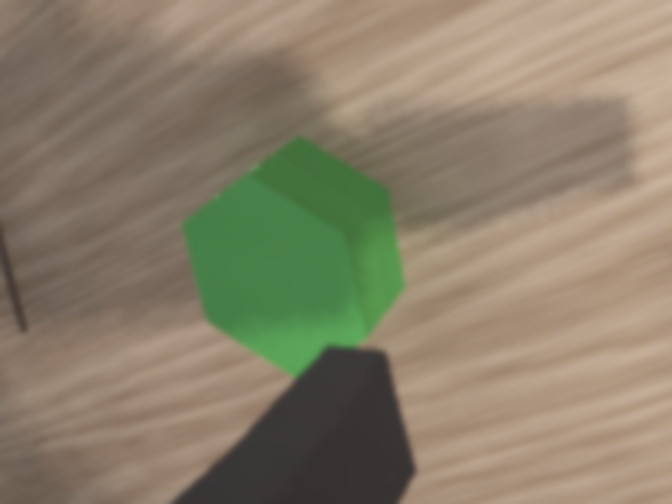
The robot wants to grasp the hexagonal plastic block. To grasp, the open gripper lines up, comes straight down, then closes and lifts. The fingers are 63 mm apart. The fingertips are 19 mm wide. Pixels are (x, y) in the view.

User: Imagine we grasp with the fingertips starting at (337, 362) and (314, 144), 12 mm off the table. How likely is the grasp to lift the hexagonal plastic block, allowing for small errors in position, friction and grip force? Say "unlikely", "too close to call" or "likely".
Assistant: likely
